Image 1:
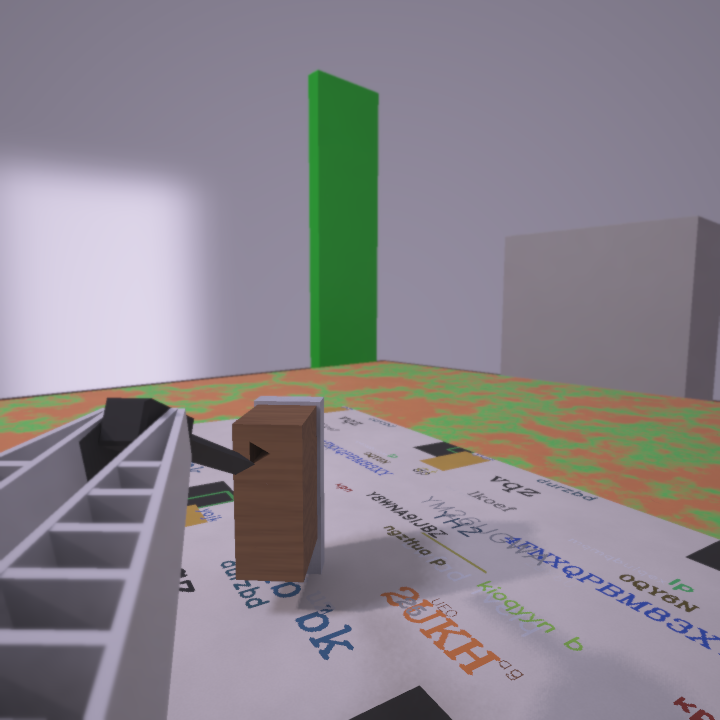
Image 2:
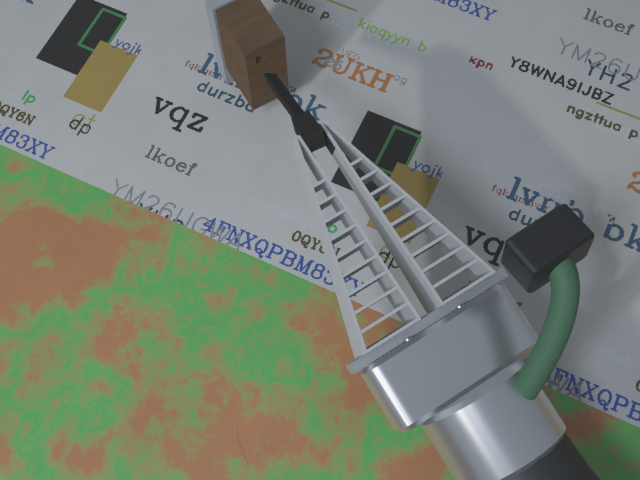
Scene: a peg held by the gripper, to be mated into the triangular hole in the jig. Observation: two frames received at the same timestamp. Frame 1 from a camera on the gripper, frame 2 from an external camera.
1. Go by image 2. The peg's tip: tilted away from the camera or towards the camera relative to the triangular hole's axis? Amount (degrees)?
25° away
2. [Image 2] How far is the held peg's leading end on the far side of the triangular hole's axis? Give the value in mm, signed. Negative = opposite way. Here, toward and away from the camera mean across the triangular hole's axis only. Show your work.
Image 2: tip at [268, 76], triangular hole at [260, 59]
Image 1: tip at [243, 463], triangular hole at [256, 453]
Let g be the gap along the axis, d the offset away from image 2's camera, and s the offset to the right in image 2
s ≈ -1.3 mm
In image 2 it looks 11.3 mm out along the axis: 0.86 g + 0.52 d = 11.3
In image 1 it looks -1.2 mm across the axis (right is positive): 0.83 d + 0.56 s = -1.2
Solving: g = 13.5 mm, d = -0.6 mm
Final answer: -0.6
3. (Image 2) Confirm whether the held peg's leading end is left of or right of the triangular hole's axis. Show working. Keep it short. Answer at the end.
Tip at [268, 76], triangular hole at [260, 59]
Gap along the axis ≈ 13.5 mm
Pushed straight in, it lands at [258, 60]
Its miss has a component of 2.1 px left
Scale that way ≈ 1.61 px/mm
Offset = 2.1 / 1.61 = 1.3 mm
Final answer: left
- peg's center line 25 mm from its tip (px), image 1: [216, 454]
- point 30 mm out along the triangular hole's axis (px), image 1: [233, 480]
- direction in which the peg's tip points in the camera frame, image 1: [0.13, 0.32, 0.94]
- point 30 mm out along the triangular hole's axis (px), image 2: [283, 95]
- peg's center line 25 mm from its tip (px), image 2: [282, 96]
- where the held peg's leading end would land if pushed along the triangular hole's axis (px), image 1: [253, 453]
